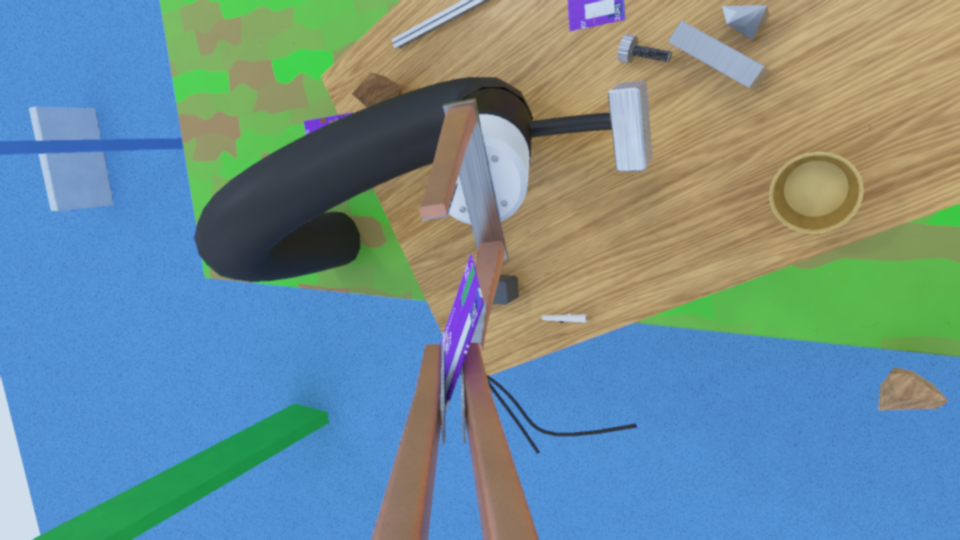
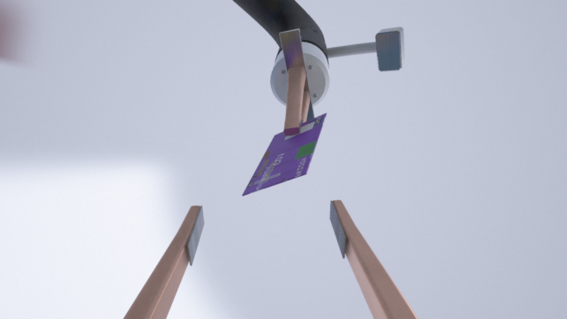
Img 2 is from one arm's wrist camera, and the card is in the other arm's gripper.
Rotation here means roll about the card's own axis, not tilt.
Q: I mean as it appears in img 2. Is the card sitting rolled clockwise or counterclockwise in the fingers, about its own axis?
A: Counterclockwise

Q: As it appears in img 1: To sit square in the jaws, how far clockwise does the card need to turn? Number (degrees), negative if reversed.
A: -20

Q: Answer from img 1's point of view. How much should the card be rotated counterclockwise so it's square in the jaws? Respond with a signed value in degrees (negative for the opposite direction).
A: 20

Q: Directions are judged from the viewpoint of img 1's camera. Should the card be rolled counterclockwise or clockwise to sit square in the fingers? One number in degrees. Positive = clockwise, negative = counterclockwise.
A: -20

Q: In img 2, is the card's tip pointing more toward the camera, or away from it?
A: Toward
